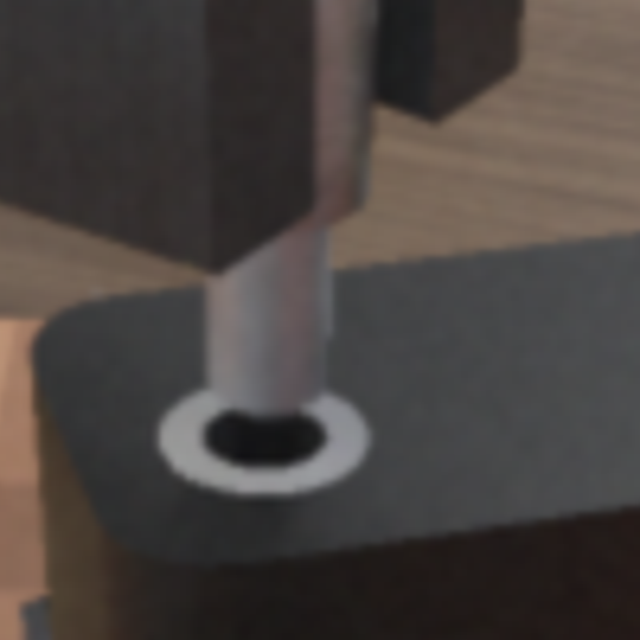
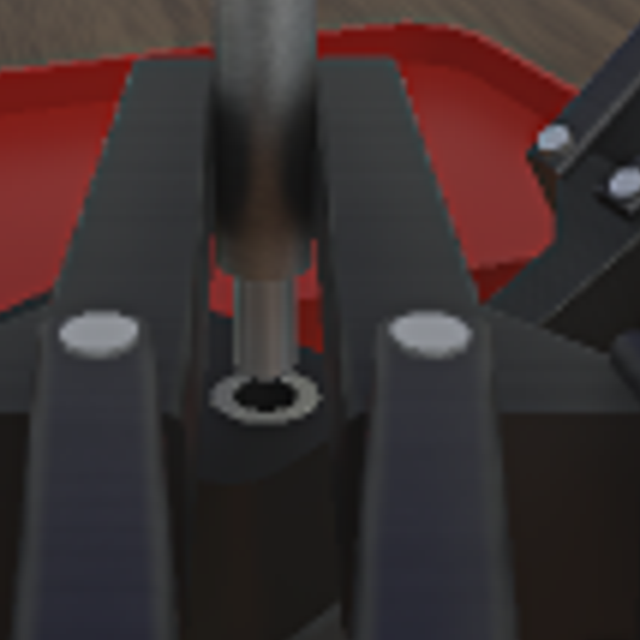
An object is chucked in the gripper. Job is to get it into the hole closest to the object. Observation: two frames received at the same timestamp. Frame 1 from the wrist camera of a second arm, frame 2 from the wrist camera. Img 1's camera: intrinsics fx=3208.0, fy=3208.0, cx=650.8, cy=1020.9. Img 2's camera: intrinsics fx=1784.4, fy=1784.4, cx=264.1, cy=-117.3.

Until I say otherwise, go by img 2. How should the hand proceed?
It's lined up and straight, so push it straight in.
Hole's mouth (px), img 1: (264, 437)
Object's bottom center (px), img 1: (267, 396)
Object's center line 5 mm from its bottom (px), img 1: (267, 302)
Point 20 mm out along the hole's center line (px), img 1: (256, 35)
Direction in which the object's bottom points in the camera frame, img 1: [-0.08, 0.73, 0.68]
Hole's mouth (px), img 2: (265, 395)
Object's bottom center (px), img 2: (264, 373)
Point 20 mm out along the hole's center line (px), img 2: (265, 191)
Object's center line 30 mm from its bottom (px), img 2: (264, 58)
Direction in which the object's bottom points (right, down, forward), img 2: [0.00, 0.98, 0.20]
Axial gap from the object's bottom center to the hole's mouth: 2 mm
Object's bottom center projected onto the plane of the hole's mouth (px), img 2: (264, 394)
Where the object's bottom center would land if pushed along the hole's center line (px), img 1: (268, 437)
